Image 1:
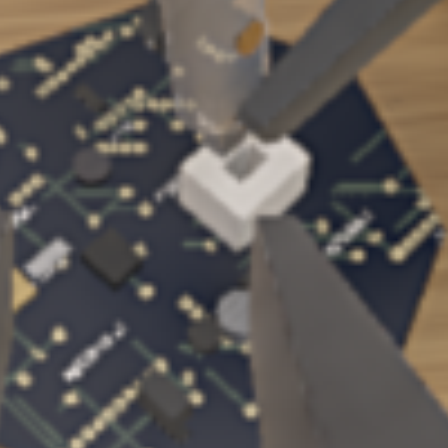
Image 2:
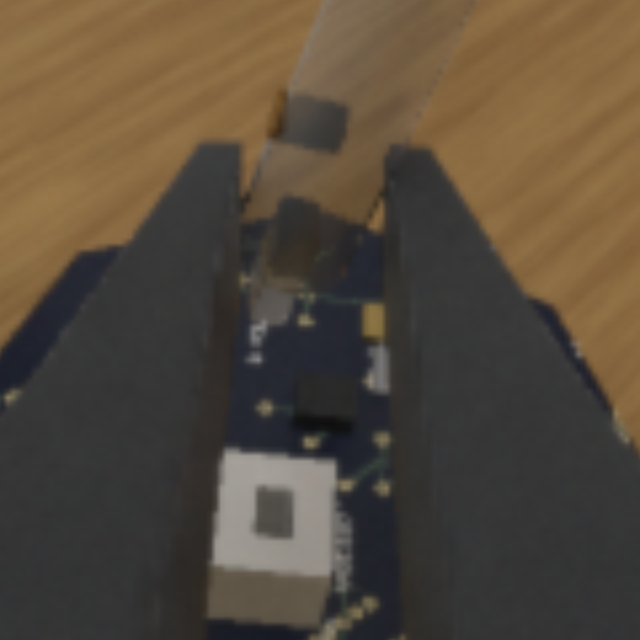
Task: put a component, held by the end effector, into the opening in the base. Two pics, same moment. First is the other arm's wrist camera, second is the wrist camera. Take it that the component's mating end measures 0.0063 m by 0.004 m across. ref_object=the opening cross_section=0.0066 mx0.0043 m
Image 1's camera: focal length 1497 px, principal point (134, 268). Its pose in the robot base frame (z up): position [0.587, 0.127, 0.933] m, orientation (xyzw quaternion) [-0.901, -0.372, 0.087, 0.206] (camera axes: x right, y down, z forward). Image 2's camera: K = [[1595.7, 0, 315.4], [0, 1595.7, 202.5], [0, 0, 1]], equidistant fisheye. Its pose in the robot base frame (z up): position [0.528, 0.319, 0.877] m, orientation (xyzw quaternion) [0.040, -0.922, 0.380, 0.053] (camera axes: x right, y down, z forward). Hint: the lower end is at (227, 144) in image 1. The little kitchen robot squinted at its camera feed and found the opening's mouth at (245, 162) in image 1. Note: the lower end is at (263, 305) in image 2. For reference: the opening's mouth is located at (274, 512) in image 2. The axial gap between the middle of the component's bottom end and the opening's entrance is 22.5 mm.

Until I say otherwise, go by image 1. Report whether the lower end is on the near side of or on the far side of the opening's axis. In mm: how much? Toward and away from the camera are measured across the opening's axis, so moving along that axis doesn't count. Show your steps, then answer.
Image 1: lower end at (227, 144), opening at (245, 162)
Image 2: lower end at (263, 305), opening at (274, 512)
Let g be the gap along the axis, d the offset away from image 1's camera, and s the offset to the right in image 1
s ≈ -2.9 mm
In image 1 it looks 2.1 mm out along the axis: 0.5 g + 0.86 d + 0.01 s = 2.1
In image 2 it looks 20.6 mm out along the axis: 0.56 g - 0.6 d - 0.58 s = 20.6
Solving: g = 22.4 mm, d = -10.6 mm
So: 10.6 mm to the near side
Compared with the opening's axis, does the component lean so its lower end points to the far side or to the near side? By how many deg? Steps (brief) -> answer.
If it were straight, the component would be seen about 31° from end-on
It's seen about 38° from end-on
Its top leans 38 - 31 = 7° to the far side, so its lower end points to the near side
So: 7° to the near side
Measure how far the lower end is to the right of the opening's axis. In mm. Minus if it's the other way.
-2.9
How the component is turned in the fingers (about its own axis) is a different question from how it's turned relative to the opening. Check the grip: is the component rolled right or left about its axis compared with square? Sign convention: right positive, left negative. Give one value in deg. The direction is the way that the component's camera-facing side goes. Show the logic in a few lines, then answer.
Across its lower end, its midline runs from (215, 154) to (239, 133)
Square in the fingers, that would run from (215, 154) to (239, 133)
So it's rolled about 0°
So: 0
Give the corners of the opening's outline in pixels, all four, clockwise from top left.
(220, 166), (250, 140), (270, 157), (241, 183)
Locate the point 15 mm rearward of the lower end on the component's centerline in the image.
(220, 73)
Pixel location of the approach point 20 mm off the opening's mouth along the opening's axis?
(254, 92)
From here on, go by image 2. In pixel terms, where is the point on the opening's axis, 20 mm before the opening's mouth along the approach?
(296, 402)
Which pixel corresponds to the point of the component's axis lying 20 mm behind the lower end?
(322, 174)
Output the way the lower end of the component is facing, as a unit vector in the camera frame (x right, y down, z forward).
[-0.30, 0.66, 0.69]
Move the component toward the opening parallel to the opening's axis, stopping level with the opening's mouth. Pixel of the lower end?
(243, 434)
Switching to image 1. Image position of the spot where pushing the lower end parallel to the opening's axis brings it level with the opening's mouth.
(219, 219)
